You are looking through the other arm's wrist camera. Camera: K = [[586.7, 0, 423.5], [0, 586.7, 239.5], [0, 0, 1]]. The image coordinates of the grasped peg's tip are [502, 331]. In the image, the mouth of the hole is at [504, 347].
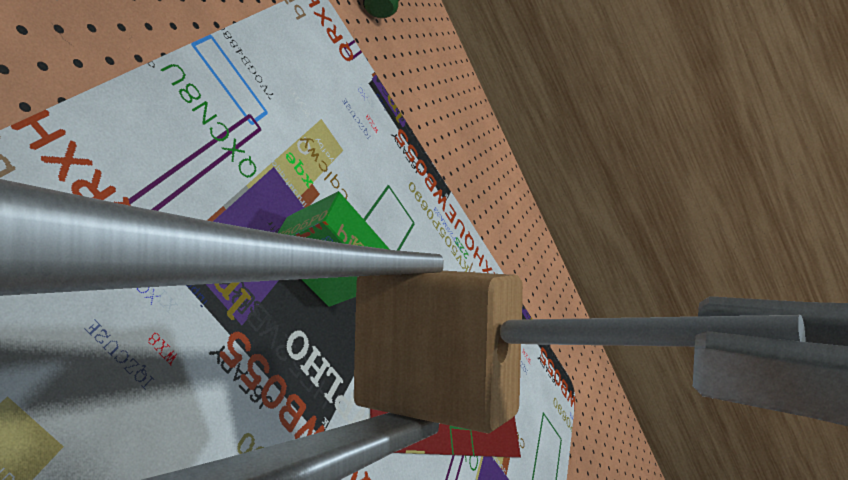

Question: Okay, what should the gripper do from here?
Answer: Swing the grasped peg's back end 5° down in the image and 12° away from the camera, pivoting on its leading end. Shift the grasped peg 3.6 mm down in the image and 3.5 mm away from the camera. Then slide it straight in.
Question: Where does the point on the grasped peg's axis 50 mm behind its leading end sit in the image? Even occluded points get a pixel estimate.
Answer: [732, 331]
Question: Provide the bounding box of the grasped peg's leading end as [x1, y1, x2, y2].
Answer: [498, 326, 505, 337]
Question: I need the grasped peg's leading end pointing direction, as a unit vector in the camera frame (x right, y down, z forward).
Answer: [-0.75, 0.10, 0.65]
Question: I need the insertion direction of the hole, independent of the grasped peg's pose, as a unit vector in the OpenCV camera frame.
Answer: [-0.86, -0.03, 0.51]
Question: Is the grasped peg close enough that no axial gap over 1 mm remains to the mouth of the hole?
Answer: yes
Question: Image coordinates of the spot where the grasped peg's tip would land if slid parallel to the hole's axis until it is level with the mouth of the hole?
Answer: [500, 331]
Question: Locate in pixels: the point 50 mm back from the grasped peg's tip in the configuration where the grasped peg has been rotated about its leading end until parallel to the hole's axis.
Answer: [741, 359]
